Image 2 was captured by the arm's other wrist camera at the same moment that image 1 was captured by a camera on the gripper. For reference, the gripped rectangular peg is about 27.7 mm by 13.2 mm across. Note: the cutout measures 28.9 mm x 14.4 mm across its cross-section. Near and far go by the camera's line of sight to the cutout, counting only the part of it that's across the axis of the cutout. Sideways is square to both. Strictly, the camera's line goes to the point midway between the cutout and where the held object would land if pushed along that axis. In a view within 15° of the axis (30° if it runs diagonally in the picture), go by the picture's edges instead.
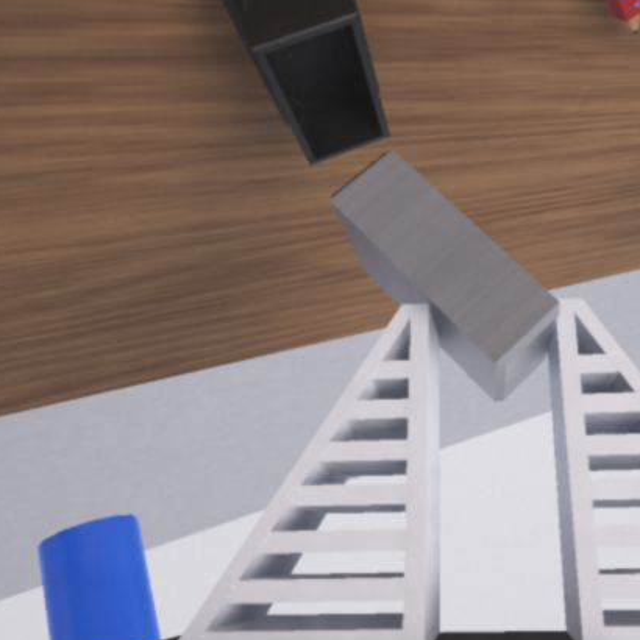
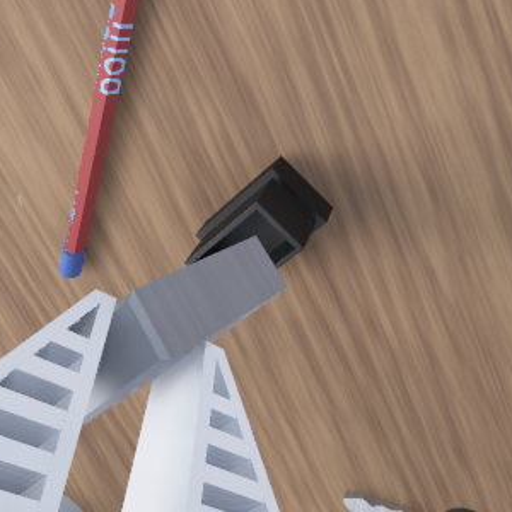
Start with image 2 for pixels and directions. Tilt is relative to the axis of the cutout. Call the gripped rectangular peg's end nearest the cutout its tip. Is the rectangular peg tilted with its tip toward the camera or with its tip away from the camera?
It's tilted 7.2° with its tip away from the camera.

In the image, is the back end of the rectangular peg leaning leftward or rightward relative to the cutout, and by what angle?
Leftward, 20.4°

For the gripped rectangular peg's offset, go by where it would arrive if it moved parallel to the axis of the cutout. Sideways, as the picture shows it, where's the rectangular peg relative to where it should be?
Too far right

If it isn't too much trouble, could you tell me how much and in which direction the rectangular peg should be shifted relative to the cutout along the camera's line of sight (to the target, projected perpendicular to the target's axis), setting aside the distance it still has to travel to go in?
8 mm away from the camera

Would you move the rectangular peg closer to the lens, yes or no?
No
